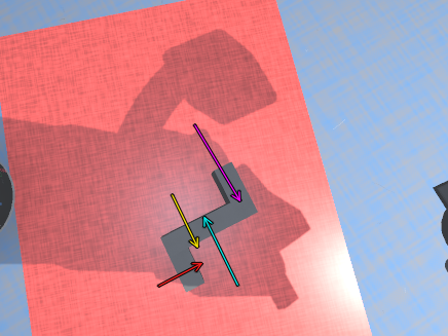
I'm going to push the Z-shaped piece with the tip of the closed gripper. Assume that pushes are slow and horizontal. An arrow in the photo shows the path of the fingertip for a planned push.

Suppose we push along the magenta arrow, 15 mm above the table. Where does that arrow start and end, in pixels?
From (194, 125) to (239, 200)

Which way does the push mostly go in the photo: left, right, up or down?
down

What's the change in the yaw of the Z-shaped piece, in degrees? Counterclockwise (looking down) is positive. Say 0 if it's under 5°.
-37
